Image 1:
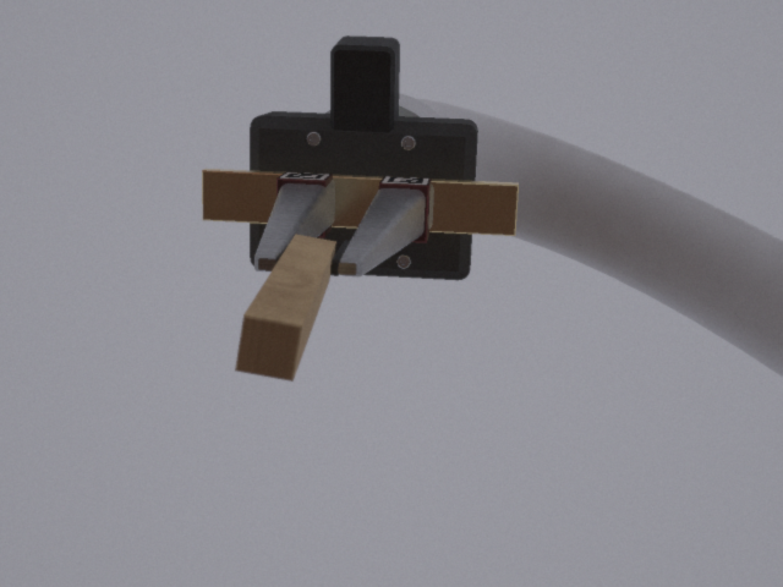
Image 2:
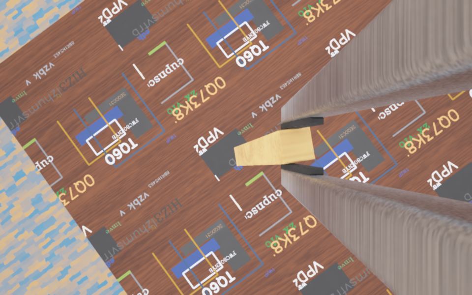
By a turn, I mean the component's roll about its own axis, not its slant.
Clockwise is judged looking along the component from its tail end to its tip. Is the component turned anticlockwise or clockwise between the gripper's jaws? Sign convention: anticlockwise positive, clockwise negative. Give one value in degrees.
8
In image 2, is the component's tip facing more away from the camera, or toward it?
Away
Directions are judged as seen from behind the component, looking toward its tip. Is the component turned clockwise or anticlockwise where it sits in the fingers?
Anticlockwise
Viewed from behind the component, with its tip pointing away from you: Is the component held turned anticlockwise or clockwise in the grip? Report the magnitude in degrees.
8° anticlockwise
